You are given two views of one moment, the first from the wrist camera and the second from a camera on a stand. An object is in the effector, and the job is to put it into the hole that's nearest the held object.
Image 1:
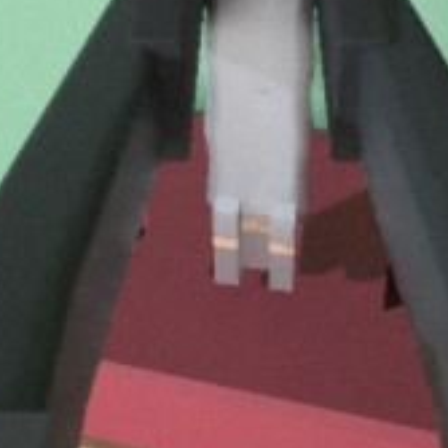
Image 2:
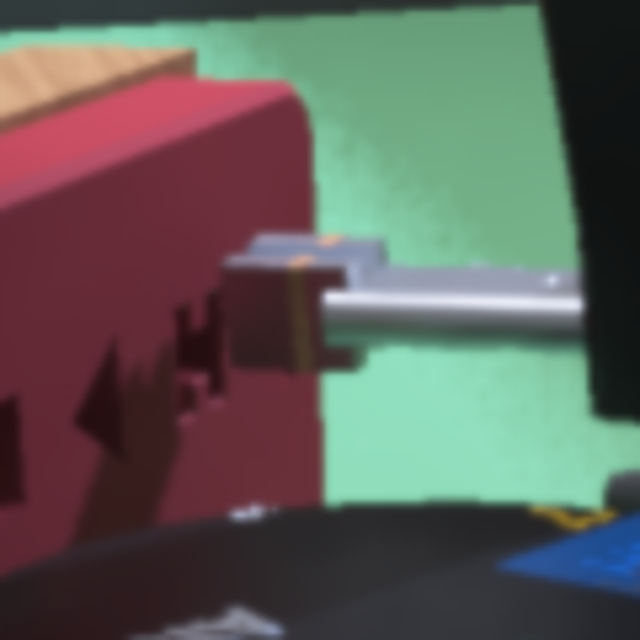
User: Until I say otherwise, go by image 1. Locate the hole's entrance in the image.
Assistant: (257, 249)
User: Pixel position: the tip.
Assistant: (258, 256)
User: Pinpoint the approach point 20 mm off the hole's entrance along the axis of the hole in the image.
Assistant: (257, 170)
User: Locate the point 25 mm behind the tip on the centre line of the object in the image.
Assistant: (259, 152)
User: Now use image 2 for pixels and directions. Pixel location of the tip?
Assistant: (244, 301)
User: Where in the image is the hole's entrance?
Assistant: (200, 355)
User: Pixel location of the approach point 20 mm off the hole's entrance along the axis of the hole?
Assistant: (343, 363)
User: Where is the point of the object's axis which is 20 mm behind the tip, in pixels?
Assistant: (389, 305)
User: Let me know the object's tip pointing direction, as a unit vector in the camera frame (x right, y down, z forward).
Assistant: [-0.92, -0.11, 0.36]
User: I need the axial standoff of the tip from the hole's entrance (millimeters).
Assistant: 7.3
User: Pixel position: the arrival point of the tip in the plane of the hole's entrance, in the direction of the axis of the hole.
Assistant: (191, 298)
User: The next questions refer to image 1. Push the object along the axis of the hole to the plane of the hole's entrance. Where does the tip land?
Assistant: (258, 284)
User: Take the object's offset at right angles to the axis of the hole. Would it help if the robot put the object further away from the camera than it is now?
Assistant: Yes
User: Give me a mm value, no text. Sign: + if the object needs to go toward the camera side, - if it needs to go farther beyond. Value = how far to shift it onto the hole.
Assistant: -8.0
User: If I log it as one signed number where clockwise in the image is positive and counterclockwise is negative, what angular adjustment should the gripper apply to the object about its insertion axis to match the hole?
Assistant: 6°
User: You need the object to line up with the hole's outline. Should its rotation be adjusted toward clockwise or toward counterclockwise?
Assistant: It should be adjusted toward clockwise.
